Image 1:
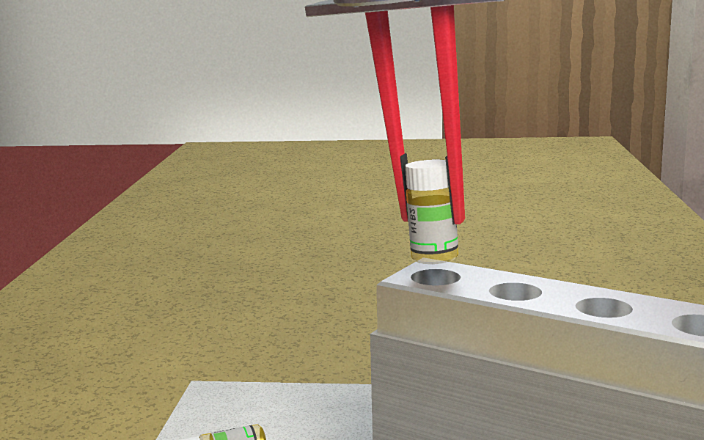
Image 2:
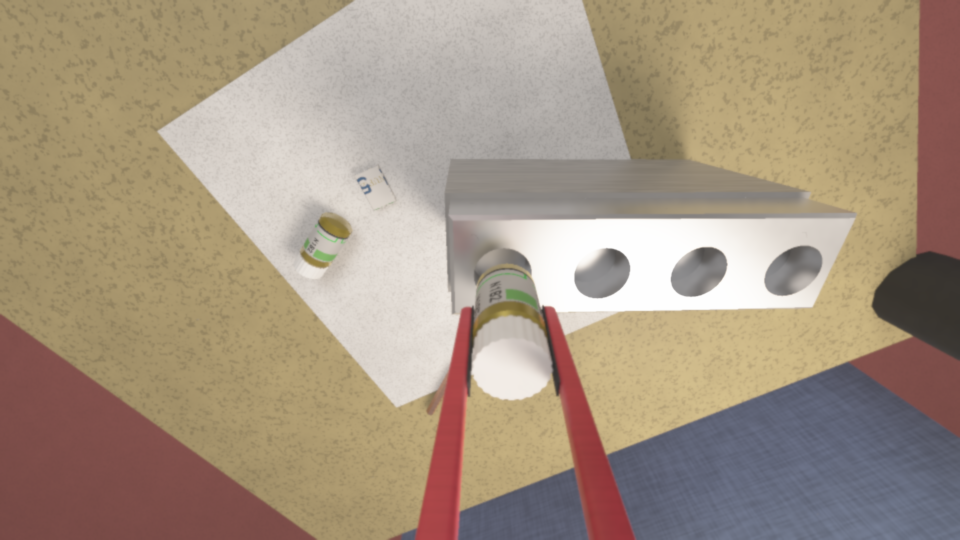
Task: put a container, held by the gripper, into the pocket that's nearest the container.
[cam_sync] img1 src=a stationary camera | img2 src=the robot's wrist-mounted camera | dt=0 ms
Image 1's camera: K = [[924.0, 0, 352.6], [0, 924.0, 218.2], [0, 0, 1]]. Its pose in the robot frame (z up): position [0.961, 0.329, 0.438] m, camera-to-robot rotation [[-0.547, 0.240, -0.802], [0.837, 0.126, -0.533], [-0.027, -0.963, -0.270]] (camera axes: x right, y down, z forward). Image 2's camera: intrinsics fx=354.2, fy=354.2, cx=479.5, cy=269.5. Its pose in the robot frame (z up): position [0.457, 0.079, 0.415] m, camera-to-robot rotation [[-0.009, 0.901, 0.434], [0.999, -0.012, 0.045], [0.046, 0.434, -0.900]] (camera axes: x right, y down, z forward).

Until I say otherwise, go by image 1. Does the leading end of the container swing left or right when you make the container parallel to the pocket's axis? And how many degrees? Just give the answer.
4° left
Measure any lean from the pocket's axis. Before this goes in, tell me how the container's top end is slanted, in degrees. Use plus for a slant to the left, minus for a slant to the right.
+4°
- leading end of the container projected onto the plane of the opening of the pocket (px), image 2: (503, 277)
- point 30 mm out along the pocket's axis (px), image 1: (435, 225)
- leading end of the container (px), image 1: (435, 258)
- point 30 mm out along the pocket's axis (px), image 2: (510, 309)
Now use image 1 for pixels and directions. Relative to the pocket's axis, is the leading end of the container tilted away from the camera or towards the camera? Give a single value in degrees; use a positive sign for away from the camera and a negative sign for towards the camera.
-2
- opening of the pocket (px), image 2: (502, 275)
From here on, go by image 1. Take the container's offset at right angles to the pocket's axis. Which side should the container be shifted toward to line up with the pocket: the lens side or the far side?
the far side
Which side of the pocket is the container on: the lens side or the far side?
the lens side
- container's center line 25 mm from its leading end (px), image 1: (431, 214)
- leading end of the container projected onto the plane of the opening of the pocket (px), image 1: (435, 277)
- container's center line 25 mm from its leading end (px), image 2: (508, 319)
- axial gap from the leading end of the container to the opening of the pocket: 11.1 mm
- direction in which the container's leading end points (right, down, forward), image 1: [0.09, 0.97, 0.23]
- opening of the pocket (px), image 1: (435, 277)
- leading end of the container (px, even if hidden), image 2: (505, 288)
